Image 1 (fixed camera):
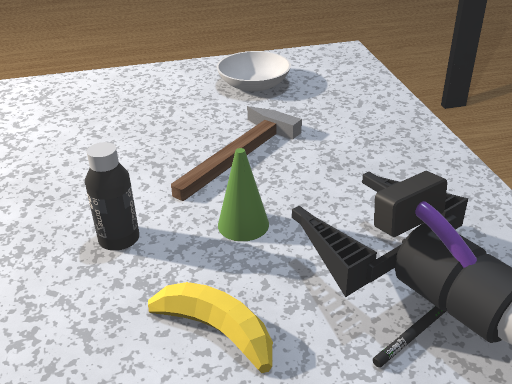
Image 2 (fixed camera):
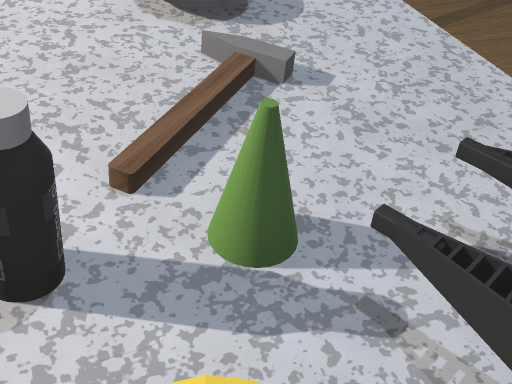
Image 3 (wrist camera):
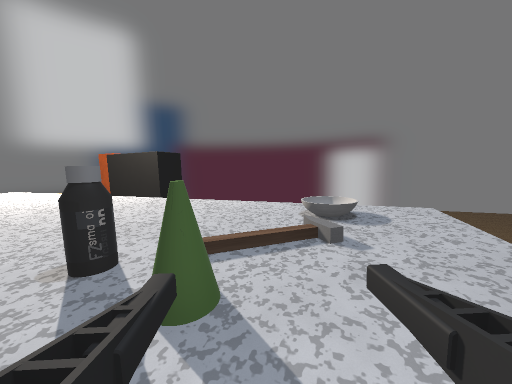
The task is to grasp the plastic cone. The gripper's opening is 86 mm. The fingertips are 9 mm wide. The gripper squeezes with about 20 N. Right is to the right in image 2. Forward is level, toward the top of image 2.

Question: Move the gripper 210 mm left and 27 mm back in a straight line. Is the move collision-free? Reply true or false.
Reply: false
